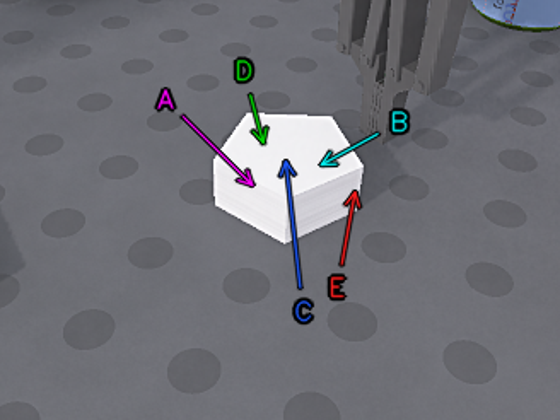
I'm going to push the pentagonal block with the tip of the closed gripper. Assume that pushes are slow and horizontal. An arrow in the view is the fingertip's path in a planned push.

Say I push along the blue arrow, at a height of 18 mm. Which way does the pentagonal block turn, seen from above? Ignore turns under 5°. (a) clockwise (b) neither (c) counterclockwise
a
